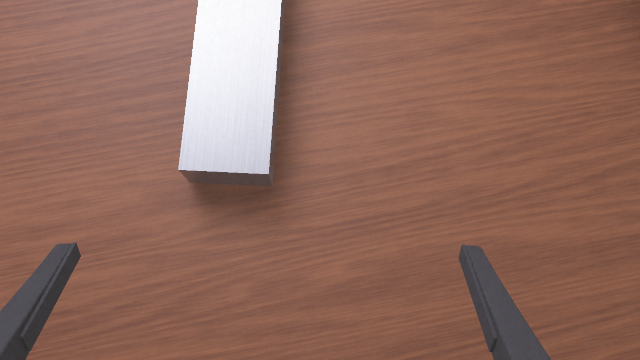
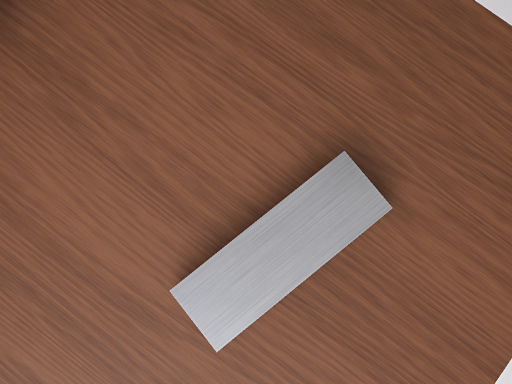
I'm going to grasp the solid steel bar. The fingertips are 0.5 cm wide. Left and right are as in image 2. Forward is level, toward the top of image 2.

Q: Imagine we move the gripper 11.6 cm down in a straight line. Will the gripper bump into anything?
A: No
